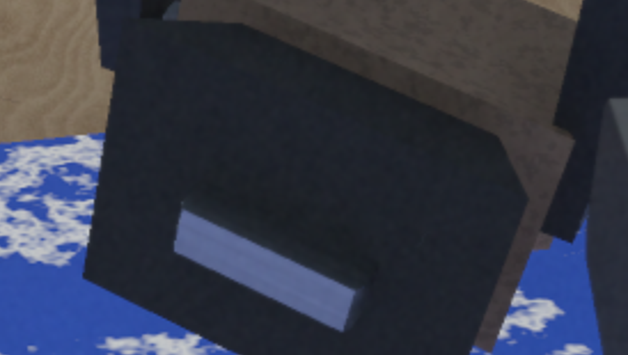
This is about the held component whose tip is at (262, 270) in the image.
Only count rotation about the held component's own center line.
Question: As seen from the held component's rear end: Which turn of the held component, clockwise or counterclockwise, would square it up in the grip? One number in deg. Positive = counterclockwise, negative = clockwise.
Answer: -4.8
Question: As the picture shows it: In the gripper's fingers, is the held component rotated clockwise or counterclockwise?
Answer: clockwise
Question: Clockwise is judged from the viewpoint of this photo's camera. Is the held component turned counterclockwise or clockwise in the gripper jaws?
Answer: clockwise
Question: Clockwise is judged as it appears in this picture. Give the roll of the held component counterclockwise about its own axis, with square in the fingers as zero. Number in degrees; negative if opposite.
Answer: -4.8
